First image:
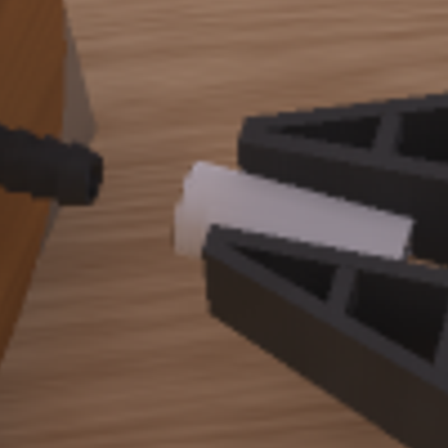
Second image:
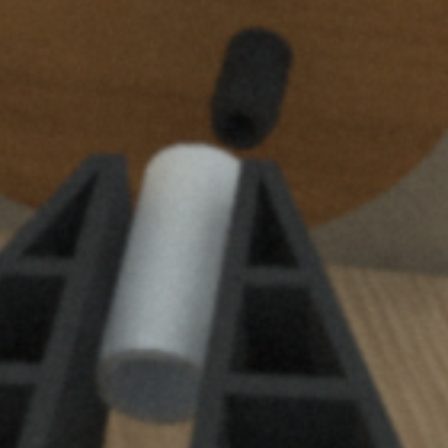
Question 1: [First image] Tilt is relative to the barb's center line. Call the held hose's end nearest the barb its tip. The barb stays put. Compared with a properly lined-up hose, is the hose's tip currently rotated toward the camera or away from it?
The tip is rotated 5° toward the camera.

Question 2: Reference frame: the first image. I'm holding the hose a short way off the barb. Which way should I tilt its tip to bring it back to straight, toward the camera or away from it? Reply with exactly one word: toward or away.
away

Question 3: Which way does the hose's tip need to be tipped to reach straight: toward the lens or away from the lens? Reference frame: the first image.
Away from the lens, by 5°.

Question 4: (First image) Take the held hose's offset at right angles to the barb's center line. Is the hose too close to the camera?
Yes.

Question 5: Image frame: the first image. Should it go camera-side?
No.
